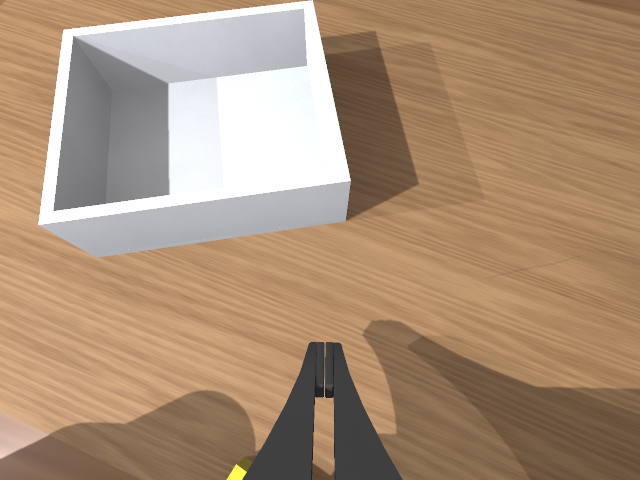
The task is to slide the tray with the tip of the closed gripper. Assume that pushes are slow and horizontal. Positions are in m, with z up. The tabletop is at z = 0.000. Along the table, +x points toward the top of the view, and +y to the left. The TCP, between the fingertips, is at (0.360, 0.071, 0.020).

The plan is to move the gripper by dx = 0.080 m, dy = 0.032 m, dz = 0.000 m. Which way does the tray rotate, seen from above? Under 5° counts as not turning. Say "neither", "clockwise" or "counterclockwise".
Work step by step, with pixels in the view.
The push goes from (325, 347) to (237, 123).
In the view, it goes mostly up.
The center of mass is at (209, 133). Projected to the push's height, it's at (202, 118).
The push's line passes right of the center of mass.
Pushing up, right of the center of mass, turns it counterclockwise.
Answer: counterclockwise

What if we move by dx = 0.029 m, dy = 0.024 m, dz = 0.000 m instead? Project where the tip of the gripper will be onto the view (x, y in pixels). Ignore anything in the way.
(250, 252)

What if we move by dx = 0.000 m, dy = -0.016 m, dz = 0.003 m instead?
(381, 345)

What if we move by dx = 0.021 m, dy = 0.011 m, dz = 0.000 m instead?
(287, 277)

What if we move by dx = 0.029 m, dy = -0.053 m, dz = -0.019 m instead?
(469, 269)

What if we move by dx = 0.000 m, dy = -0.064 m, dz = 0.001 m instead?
(548, 346)

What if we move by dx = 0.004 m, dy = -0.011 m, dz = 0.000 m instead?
(361, 331)
